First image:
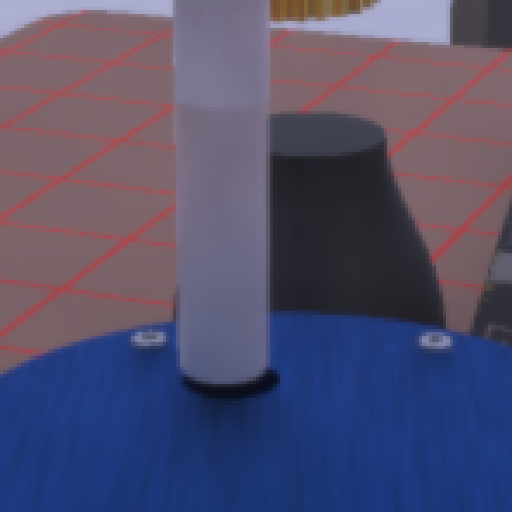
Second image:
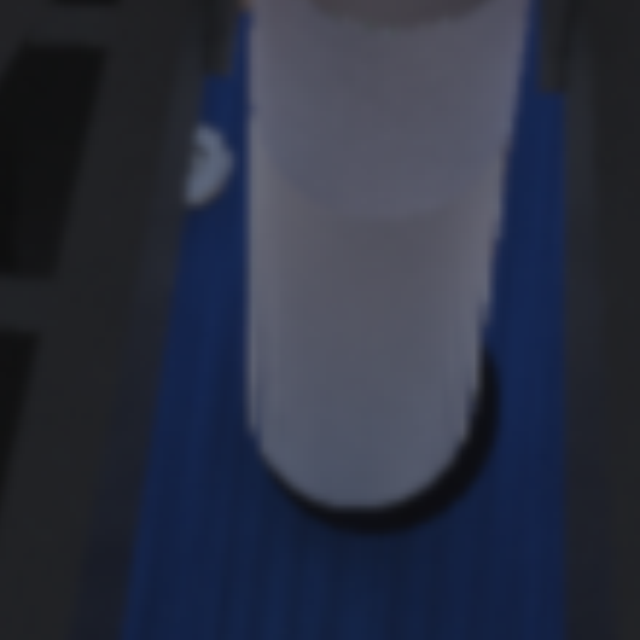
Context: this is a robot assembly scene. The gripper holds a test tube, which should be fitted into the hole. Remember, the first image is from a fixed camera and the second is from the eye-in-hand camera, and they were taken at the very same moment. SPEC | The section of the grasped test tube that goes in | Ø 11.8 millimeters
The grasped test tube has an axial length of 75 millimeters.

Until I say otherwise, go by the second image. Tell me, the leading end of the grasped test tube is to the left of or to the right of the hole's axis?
Left
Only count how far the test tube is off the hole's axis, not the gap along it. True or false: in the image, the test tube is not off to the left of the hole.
False
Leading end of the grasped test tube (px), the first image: [224, 368]
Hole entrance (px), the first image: [231, 379]
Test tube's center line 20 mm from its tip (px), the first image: [222, 224]
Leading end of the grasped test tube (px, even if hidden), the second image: [361, 394]
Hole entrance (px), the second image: [377, 404]
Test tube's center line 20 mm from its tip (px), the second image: [372, 240]
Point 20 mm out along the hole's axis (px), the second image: [390, 252]
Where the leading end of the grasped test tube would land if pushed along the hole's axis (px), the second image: [360, 407]
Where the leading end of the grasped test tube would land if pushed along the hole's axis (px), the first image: [224, 380]
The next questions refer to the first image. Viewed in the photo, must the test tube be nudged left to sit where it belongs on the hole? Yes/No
No
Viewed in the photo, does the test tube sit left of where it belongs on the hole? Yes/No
Yes
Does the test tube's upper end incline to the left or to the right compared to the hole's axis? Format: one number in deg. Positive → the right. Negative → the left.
0
